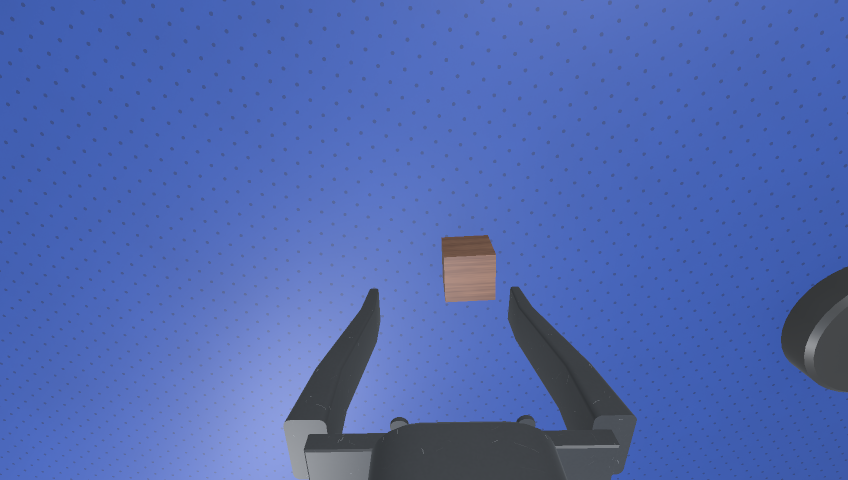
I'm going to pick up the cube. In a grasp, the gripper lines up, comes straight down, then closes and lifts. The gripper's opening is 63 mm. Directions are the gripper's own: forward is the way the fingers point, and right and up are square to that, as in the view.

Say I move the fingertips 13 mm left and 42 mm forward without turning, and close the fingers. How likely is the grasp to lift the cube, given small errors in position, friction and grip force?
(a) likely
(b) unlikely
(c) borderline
b

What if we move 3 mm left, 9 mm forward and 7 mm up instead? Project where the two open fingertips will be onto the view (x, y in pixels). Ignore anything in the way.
(375, 284) and (500, 282)

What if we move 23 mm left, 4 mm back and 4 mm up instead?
(329, 303) and (462, 301)

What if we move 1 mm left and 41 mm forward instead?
(385, 267) and (492, 265)

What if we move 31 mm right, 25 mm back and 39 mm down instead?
(444, 404) and (580, 402)

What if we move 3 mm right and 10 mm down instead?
(386, 322) and (513, 320)

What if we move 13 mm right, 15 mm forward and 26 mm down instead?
(408, 330) and (523, 328)

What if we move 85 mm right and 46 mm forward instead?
(529, 261) and (634, 259)
